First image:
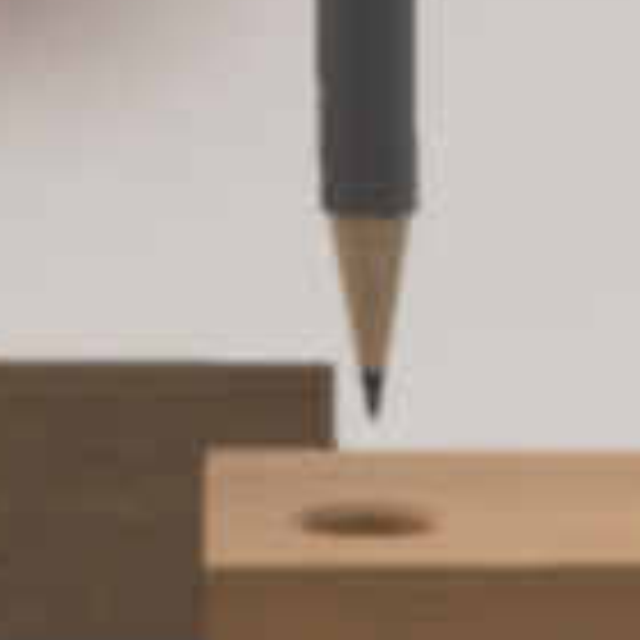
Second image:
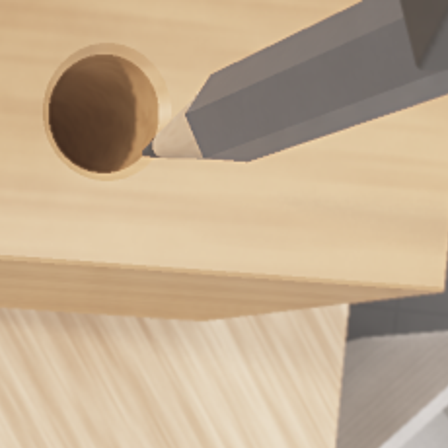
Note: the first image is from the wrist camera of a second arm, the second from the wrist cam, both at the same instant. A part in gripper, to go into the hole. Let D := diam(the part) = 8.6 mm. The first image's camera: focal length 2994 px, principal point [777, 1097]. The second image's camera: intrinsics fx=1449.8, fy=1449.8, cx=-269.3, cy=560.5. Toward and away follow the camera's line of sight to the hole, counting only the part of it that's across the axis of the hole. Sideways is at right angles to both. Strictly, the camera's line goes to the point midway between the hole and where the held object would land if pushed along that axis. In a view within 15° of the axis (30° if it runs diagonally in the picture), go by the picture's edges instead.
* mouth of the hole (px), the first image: [369, 520]
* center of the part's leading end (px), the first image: [373, 418]
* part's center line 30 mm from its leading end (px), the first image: [366, 70]
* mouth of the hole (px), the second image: [107, 112]
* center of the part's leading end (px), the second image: [145, 152]
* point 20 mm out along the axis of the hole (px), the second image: [189, 70]
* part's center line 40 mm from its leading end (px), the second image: [366, 62]
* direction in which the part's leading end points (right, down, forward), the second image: [-0.14, -0.11, 0.98]
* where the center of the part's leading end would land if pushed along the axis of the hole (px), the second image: [105, 169]
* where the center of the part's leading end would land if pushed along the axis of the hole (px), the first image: [375, 534]
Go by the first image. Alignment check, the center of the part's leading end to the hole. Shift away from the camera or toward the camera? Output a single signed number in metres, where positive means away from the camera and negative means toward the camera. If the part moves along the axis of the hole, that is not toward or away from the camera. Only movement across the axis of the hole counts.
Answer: 0.0061
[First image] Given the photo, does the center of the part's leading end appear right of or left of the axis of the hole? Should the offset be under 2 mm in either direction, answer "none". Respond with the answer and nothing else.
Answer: none
